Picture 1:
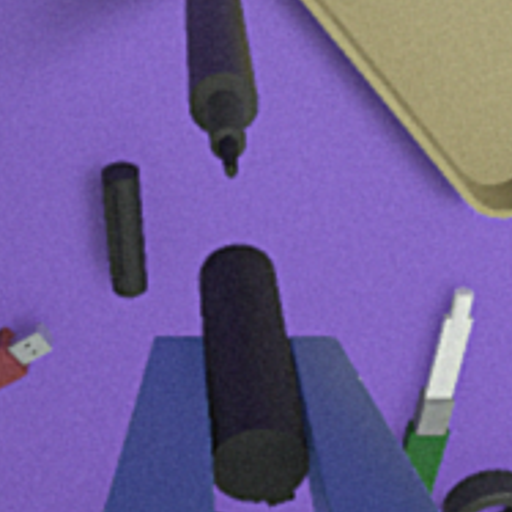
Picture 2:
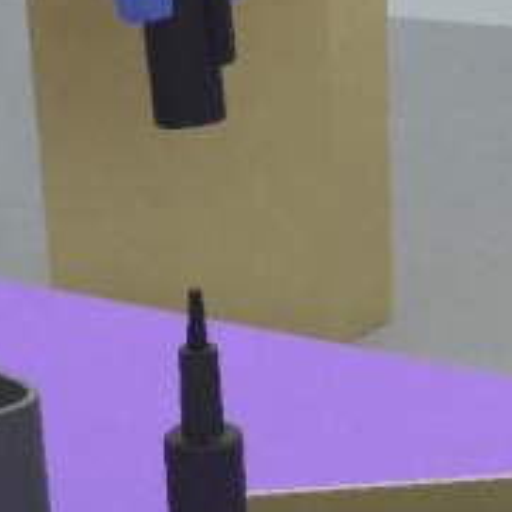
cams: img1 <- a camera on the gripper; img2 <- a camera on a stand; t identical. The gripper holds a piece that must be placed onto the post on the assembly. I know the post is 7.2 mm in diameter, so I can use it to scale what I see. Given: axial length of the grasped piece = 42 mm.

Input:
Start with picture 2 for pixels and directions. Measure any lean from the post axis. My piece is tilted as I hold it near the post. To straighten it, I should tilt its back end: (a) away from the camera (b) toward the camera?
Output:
b
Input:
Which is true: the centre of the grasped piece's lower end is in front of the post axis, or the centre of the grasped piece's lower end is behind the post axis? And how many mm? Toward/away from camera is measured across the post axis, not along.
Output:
1.4 mm in front
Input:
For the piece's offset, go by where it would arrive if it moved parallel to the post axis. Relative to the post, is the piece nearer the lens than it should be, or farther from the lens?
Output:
Nearer
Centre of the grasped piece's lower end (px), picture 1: (237, 275)
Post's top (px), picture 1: (231, 172)
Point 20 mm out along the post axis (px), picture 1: (238, 238)
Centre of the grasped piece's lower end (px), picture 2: (190, 121)
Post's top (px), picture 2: (194, 289)
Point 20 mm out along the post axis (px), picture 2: (187, 167)
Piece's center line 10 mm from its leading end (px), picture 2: (183, 56)
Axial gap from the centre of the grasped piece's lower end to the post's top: 27.4 mm
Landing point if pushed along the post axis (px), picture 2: (200, 291)
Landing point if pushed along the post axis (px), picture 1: (227, 180)
